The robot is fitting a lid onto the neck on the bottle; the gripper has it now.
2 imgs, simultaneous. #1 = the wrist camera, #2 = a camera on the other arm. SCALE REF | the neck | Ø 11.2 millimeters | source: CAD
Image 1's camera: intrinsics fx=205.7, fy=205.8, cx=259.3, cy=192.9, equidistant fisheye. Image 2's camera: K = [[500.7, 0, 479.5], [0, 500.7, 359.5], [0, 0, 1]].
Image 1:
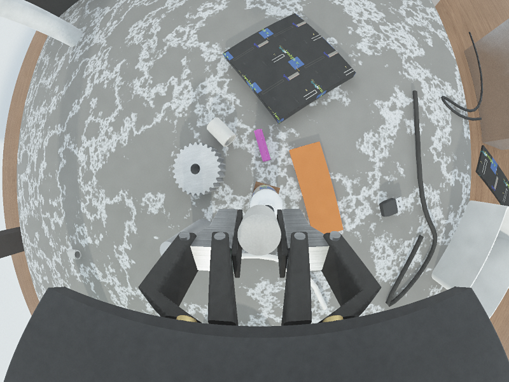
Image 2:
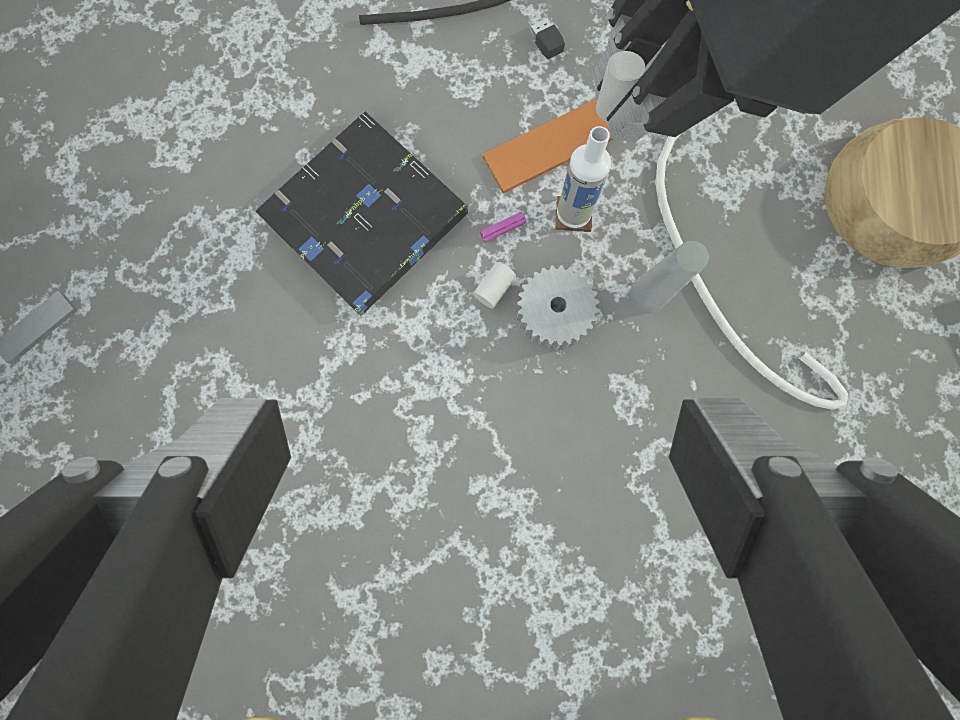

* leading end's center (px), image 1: (260, 220)
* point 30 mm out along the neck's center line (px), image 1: (269, 224)
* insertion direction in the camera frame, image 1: [0.00, -0.11, 0.99]
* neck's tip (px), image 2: (599, 134)

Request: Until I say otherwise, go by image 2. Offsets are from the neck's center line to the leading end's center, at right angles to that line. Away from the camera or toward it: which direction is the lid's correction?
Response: Away from the camera.

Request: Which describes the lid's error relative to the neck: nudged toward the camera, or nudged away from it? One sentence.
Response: It's nudged toward the camera.
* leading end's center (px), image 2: (612, 109)
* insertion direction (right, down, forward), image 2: [0.00, 0.27, 0.96]
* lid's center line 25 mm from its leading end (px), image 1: (259, 234)
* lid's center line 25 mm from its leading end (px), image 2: (625, 69)
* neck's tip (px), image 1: (267, 212)
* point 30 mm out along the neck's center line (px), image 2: (613, 92)
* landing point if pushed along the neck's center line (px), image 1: (260, 212)
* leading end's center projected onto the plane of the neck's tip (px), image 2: (601, 141)

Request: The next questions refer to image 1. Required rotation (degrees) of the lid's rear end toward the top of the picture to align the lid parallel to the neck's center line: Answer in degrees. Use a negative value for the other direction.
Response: -1
